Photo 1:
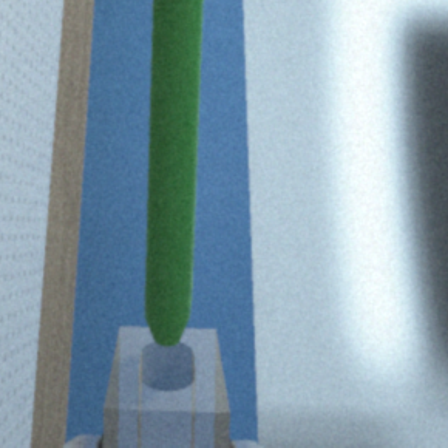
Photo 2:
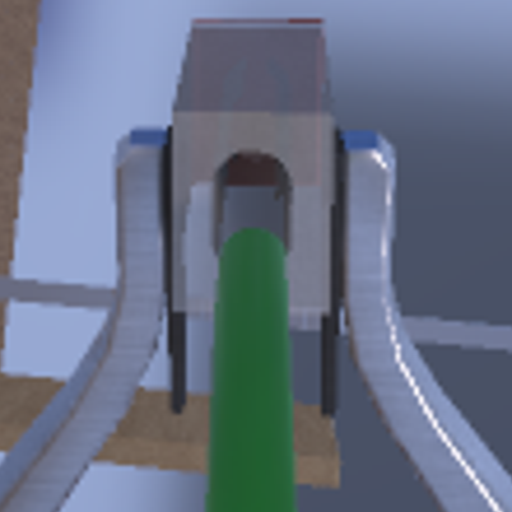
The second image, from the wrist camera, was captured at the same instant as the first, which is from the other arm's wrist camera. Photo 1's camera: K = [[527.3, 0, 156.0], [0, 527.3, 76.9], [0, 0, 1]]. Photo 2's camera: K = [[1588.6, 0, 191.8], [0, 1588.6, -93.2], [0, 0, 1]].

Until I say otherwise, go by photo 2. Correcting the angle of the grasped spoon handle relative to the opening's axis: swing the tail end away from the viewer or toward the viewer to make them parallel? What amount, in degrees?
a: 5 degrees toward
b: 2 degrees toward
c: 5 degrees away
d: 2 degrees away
a

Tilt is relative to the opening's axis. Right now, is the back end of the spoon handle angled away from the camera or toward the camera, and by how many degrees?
Away from the camera, 5 degrees

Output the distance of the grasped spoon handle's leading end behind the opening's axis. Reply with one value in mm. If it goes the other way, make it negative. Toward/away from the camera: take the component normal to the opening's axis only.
2.6

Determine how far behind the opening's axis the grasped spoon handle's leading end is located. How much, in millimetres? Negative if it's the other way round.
2.6

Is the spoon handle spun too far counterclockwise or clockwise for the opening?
Clockwise
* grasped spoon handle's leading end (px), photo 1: (168, 331)
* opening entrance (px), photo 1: (167, 363)
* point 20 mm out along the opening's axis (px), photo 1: (169, 225)
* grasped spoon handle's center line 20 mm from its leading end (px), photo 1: (172, 192)
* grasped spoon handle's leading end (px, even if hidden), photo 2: (250, 262)
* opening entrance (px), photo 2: (251, 214)
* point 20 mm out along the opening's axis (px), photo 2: (247, 298)
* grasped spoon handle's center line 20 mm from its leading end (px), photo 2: (250, 377)
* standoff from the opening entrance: 5.9 mm
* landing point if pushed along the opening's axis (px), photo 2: (251, 238)
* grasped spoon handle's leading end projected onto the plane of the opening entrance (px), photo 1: (167, 373)

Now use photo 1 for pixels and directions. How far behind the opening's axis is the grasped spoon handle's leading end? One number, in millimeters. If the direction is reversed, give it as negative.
-2.6
